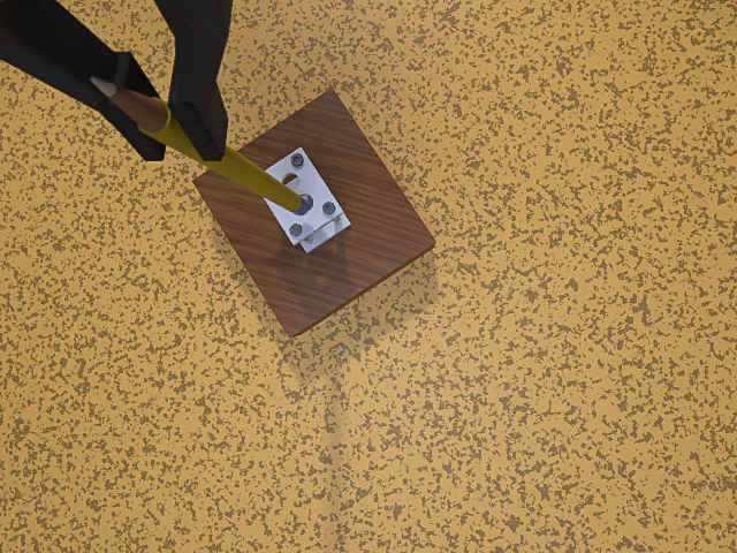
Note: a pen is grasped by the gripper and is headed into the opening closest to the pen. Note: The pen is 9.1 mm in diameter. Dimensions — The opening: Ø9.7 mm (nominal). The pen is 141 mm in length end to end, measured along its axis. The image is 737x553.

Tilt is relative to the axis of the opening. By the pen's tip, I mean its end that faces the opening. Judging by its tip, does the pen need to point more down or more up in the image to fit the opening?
down
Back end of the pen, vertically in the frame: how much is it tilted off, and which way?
3°, down
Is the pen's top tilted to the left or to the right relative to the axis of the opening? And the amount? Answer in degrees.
left, 4°
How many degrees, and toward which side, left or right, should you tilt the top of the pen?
4 degrees, right
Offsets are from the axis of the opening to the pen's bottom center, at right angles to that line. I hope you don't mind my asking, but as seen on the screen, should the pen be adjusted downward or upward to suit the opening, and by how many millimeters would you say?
Upward, 4.4 mm
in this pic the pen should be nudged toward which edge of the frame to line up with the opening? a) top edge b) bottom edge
a
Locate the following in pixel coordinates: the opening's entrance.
(304, 202)
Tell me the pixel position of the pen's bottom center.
(301, 207)
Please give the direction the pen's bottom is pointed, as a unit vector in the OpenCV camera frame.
[0.14, 0.03, 0.99]
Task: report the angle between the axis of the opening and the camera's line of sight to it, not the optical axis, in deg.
18°
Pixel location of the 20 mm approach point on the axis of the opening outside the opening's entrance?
(295, 193)
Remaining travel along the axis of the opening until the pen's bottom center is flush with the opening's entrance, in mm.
8.7 mm
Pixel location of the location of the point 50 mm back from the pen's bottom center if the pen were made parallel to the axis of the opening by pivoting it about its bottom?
(272, 178)
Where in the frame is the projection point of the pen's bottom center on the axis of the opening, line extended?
(300, 198)
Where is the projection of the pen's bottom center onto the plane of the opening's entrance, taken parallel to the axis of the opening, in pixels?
(304, 211)
